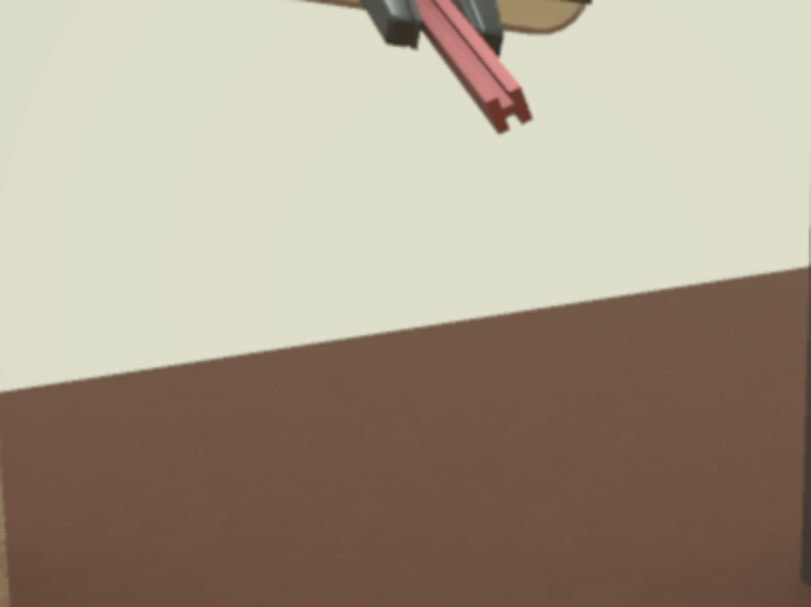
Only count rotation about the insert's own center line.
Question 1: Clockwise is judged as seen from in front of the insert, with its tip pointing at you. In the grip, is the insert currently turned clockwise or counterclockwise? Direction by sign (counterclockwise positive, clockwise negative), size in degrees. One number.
31
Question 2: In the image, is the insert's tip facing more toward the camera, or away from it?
toward
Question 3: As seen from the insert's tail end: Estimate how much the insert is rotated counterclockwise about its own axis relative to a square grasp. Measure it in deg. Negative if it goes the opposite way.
-31
